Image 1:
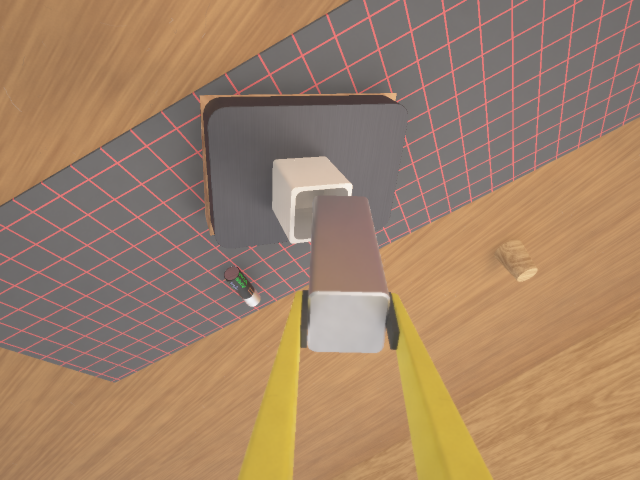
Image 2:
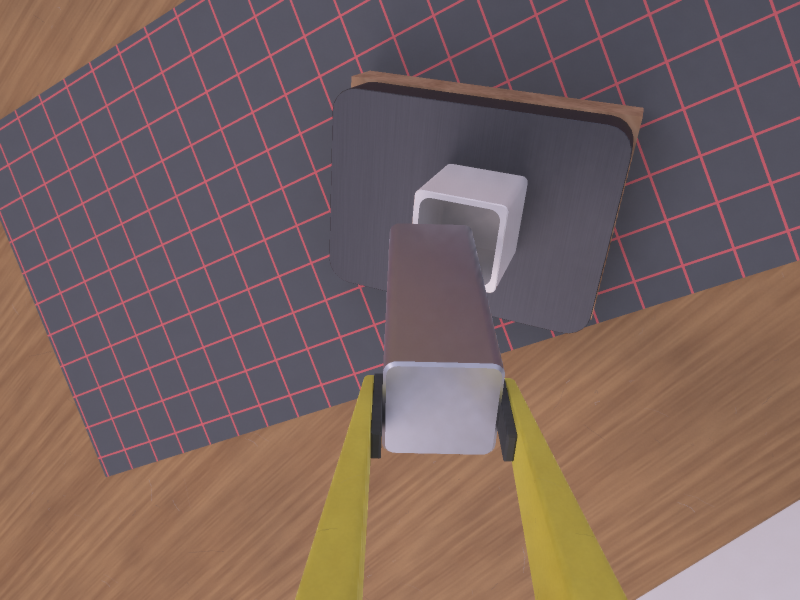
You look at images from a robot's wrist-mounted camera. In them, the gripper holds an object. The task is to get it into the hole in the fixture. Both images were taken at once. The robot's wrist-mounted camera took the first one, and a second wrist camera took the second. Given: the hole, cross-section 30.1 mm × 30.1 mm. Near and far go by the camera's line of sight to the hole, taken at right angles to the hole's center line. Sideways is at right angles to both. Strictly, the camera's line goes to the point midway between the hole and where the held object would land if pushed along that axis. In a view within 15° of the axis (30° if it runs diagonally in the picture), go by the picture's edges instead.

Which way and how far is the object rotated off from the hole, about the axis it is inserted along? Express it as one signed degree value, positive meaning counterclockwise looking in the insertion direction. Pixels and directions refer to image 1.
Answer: +2°

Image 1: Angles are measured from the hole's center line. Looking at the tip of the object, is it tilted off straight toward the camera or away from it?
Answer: Away

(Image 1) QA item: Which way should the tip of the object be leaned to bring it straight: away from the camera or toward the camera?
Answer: The tip should be leaned 14° toward the camera.
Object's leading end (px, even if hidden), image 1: (339, 220)
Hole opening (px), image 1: (320, 214)
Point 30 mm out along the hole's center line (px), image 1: (341, 243)
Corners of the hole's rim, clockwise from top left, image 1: (295, 191), (348, 187), (343, 234), (293, 240)
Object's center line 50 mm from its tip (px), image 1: (343, 274)
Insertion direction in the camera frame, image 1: [-0.34, -0.52, 0.78]
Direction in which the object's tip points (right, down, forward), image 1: [0.01, -0.50, 0.86]
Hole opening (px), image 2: (455, 242)
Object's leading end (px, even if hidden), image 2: (429, 260)
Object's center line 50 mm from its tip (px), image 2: (435, 339)
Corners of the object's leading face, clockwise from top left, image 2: (392, 224), (470, 226), (464, 294), (390, 292)
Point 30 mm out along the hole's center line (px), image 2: (430, 274)
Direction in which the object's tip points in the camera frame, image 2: [0.01, -0.50, 0.86]
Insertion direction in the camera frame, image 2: [0.35, -0.42, 0.84]
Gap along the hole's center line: 13.4 mm
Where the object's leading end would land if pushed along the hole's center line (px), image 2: (440, 247)
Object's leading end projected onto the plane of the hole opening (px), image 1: (330, 208)

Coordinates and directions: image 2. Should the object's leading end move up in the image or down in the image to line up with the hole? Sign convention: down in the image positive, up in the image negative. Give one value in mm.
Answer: -2.6
